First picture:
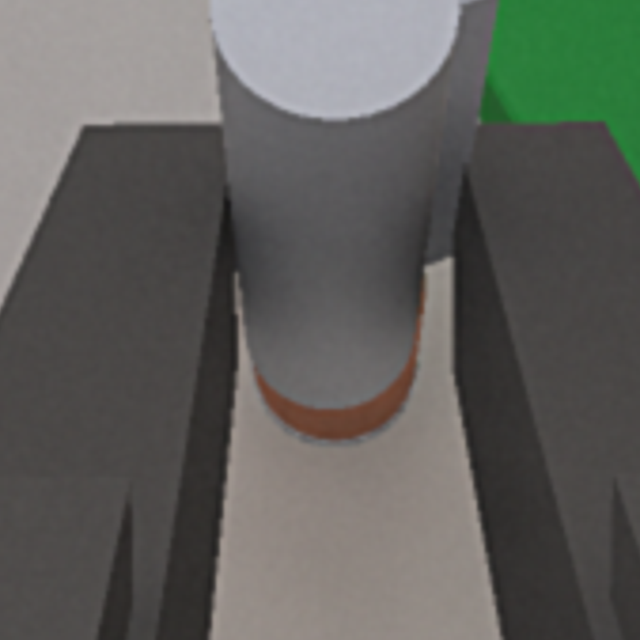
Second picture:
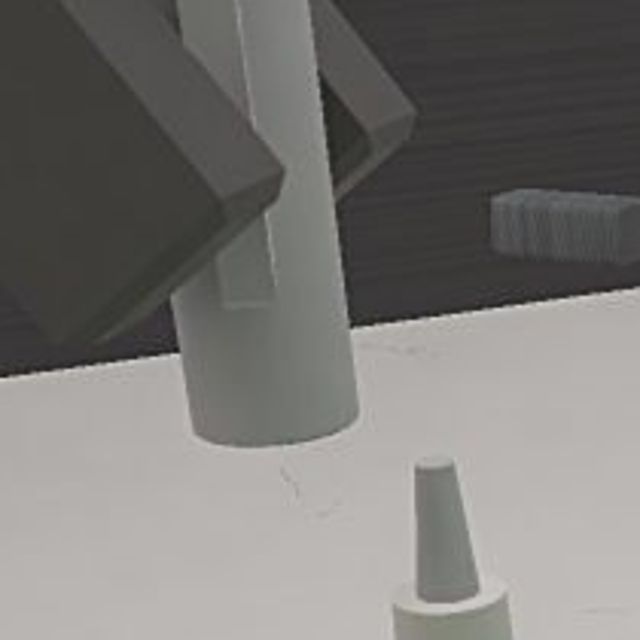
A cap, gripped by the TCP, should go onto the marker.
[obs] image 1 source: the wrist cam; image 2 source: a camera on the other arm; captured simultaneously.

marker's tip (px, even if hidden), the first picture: [339, 174]
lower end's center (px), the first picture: [330, 325]
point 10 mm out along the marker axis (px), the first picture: [340, 126]
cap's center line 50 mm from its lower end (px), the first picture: [334, 57]
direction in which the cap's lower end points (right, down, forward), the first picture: [-0.02, 0.45, 0.89]
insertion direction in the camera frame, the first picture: [-0.02, 0.45, 0.89]
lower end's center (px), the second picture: [277, 423]
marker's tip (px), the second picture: [434, 462]
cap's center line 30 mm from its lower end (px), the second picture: [220, 32]
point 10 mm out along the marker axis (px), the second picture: [420, 337]
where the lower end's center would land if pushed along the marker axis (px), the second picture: [281, 453]
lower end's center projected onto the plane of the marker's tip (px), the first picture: [329, 335]
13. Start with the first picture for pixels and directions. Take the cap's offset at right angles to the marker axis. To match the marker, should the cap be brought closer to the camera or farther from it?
Farther
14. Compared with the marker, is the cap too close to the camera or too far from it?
Too close
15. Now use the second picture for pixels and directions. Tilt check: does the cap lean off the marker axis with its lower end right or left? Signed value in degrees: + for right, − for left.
0
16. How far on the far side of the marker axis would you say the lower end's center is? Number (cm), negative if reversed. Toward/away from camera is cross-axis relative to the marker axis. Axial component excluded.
0.6
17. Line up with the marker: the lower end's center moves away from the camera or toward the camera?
toward
